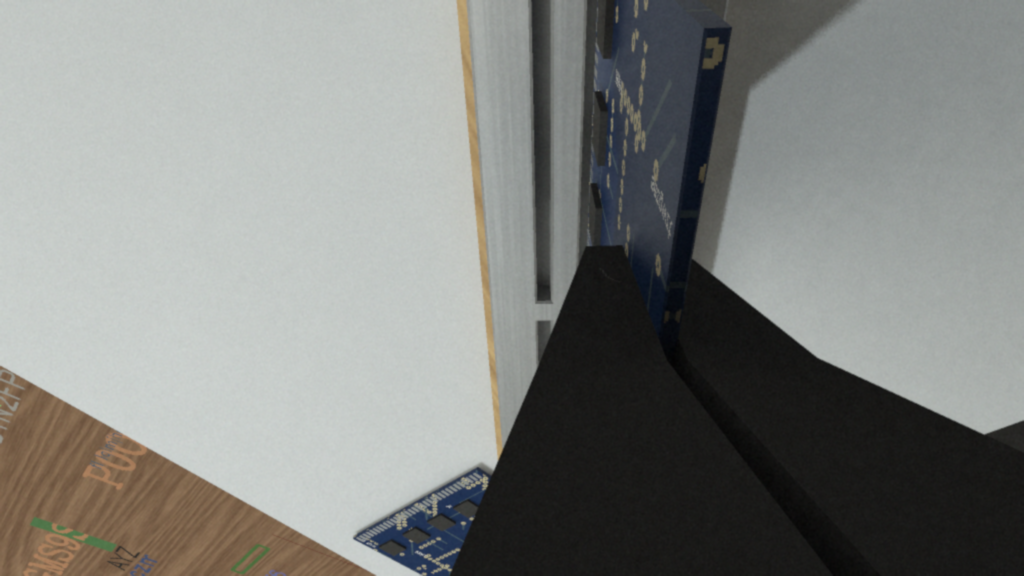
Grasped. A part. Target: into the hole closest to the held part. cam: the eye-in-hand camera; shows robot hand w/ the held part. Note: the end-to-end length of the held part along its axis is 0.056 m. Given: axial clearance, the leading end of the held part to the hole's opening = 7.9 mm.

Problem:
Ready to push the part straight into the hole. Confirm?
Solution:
No. Move the part 0.6 mm to the far side. Then push it straight in.
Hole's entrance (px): (590, 149)
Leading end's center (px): (595, 165)
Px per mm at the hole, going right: 5.6
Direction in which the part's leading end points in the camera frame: [0.01, -0.60, 0.80]
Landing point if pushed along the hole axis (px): (590, 146)
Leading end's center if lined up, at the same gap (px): (595, 168)
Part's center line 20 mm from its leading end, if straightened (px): (608, 226)
